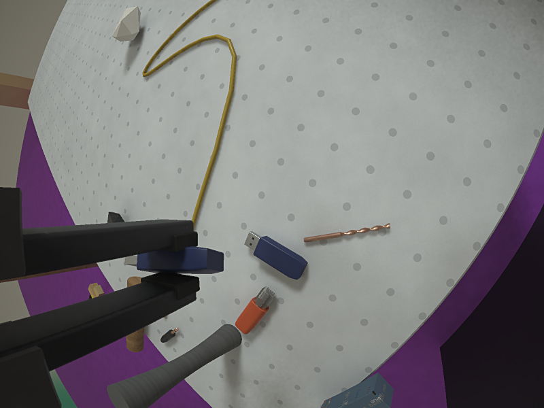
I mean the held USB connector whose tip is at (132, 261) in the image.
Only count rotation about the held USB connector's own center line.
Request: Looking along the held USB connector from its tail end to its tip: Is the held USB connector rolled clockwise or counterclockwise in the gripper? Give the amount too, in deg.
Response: Clockwise, 17.5°
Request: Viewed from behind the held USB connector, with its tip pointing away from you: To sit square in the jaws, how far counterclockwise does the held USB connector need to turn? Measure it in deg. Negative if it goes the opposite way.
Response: 17.5
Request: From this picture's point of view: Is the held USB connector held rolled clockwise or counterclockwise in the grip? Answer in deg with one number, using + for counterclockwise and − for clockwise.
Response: -17.5
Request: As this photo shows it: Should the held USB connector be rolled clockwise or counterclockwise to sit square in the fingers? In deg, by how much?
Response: Counterclockwise, 17.5°
